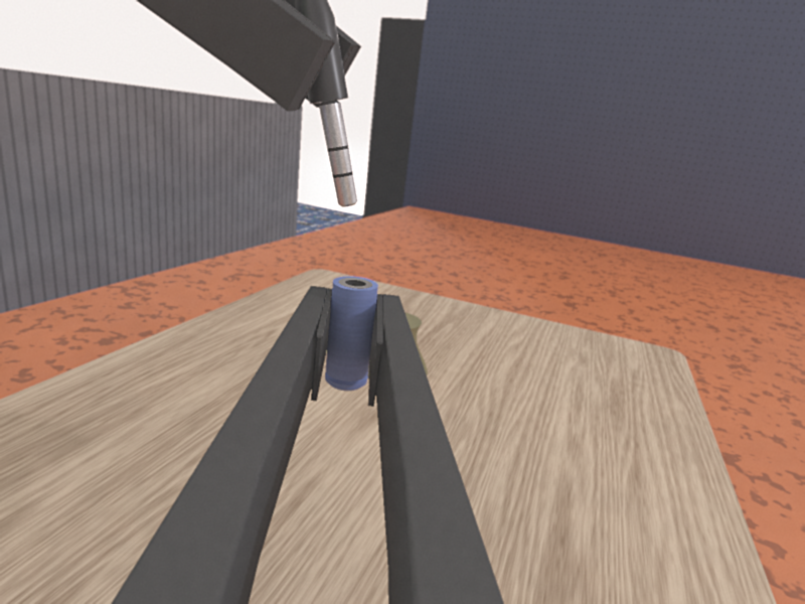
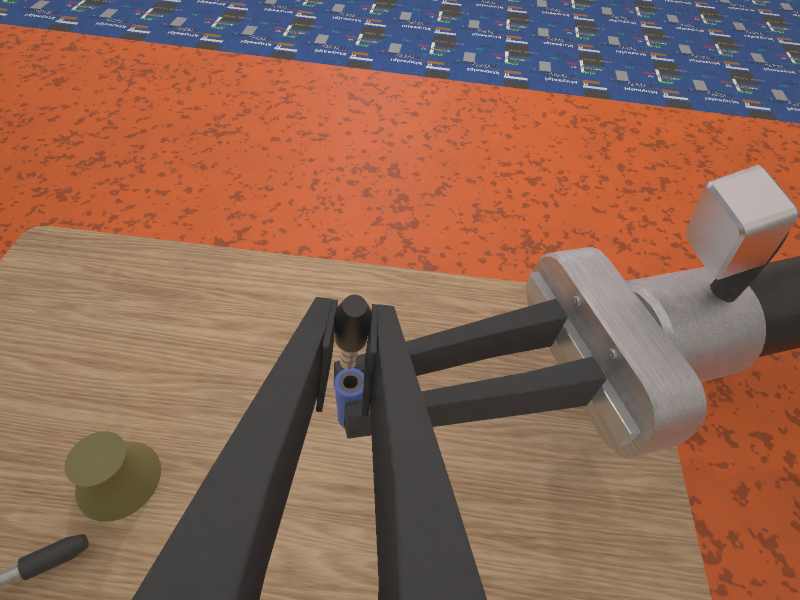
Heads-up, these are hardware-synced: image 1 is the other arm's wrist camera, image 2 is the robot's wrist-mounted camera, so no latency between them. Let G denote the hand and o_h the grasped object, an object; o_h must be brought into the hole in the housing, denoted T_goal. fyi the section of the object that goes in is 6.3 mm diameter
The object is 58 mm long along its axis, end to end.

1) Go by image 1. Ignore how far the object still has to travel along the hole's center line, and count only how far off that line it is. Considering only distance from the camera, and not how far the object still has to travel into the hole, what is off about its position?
It is too far from the camera
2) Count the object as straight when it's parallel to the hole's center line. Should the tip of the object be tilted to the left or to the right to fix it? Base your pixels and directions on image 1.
The tip should be tilted to the left.
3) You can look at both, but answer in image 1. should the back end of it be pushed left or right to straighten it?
right
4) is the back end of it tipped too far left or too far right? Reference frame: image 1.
left
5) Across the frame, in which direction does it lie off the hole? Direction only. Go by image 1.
left
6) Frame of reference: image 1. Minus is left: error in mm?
-4 mm
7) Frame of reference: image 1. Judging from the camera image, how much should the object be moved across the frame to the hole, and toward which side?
4 mm toward the right
